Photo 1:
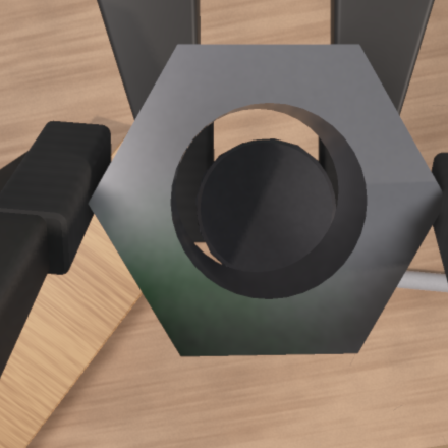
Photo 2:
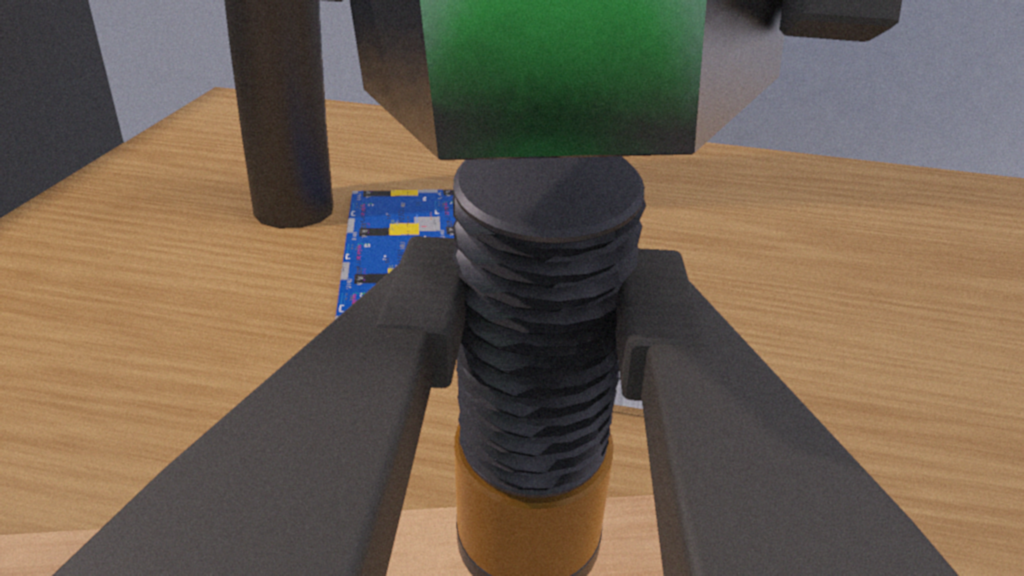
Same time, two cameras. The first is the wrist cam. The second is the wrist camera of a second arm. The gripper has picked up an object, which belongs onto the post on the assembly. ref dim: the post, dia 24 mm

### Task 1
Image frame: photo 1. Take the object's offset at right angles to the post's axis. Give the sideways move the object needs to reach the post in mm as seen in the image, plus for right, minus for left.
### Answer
+1 mm

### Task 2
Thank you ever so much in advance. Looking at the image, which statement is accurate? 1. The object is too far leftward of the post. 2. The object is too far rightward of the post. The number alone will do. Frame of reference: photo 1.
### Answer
1

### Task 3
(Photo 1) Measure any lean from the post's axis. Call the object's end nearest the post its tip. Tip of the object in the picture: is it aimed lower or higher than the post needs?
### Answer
higher

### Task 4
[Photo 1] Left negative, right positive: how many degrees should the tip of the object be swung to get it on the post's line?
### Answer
5°

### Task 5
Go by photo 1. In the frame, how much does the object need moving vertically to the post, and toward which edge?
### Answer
2 mm, toward the bottom edge

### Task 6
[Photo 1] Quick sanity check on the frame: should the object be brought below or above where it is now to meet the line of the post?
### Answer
Below
